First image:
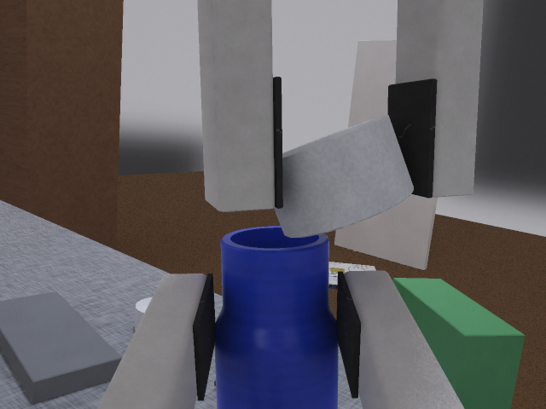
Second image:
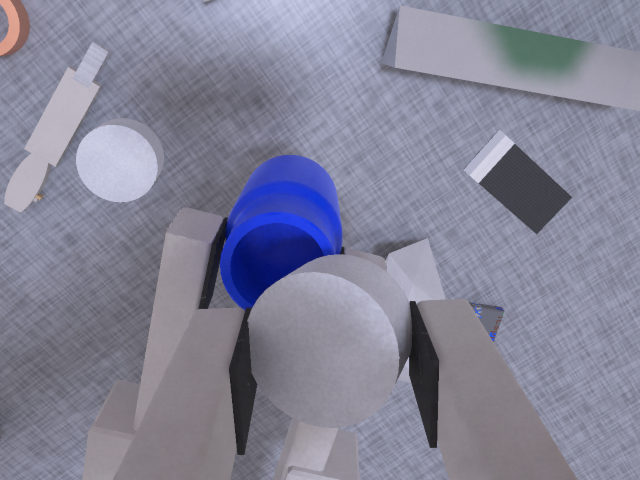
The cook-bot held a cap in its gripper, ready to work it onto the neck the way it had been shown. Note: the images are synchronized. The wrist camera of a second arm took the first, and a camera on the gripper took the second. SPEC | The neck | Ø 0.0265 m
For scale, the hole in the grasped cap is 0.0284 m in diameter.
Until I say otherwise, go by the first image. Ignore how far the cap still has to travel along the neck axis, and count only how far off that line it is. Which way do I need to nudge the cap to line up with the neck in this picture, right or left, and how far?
Left, 17.2 mm
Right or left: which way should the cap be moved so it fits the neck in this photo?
left
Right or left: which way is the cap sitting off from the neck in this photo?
right
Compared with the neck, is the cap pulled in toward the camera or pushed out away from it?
Pulled in
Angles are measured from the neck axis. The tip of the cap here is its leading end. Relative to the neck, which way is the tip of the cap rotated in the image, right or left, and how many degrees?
Right, 20 degrees
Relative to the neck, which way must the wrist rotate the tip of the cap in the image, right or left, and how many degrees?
Left, 20 degrees
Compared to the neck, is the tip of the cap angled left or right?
Right.
